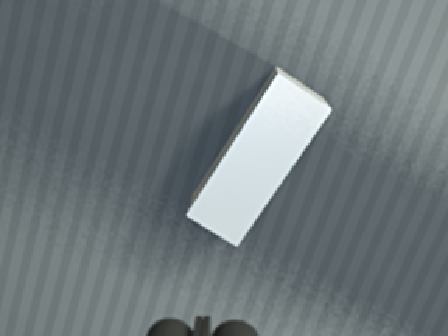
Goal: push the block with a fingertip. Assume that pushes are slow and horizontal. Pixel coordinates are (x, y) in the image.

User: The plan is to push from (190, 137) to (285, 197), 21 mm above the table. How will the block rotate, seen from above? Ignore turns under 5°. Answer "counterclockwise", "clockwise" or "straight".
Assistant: counterclockwise
